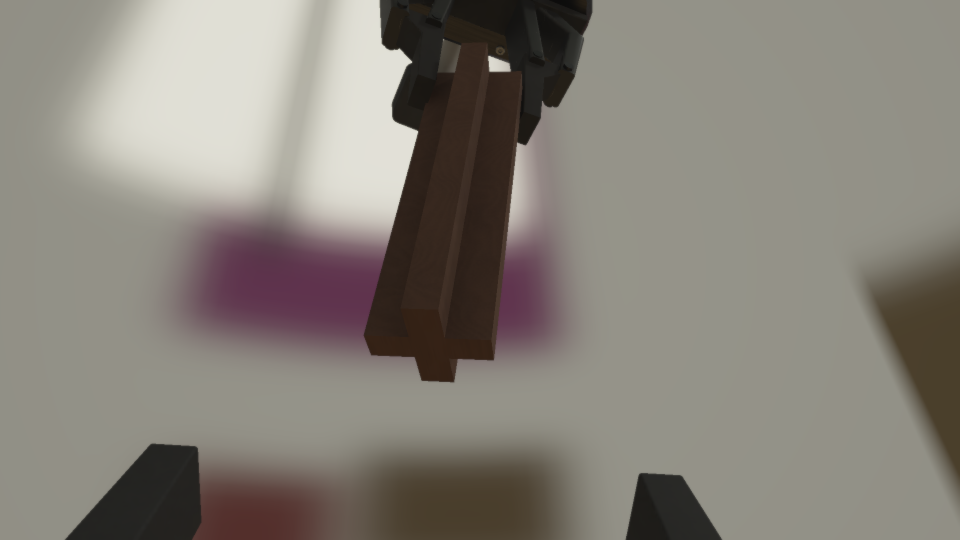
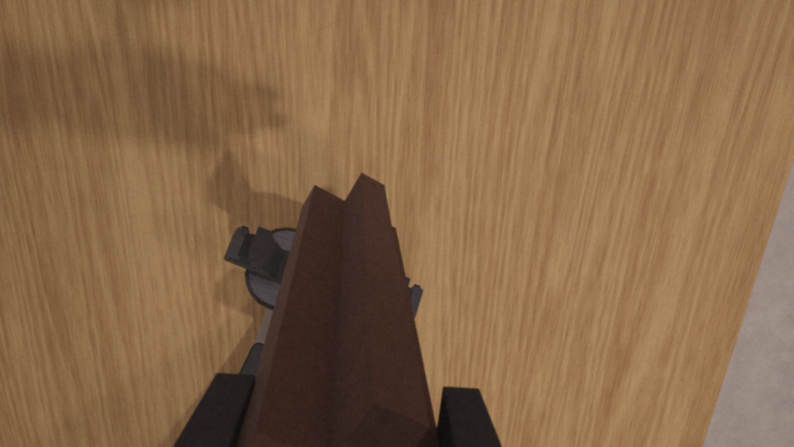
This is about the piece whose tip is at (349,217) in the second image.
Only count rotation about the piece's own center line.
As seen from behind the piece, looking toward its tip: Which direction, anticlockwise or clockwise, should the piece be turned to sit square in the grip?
Anticlockwise

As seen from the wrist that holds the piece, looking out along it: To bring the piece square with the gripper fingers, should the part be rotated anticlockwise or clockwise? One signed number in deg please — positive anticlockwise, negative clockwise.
25

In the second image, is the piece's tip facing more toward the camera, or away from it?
Away

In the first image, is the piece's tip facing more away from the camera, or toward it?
Toward
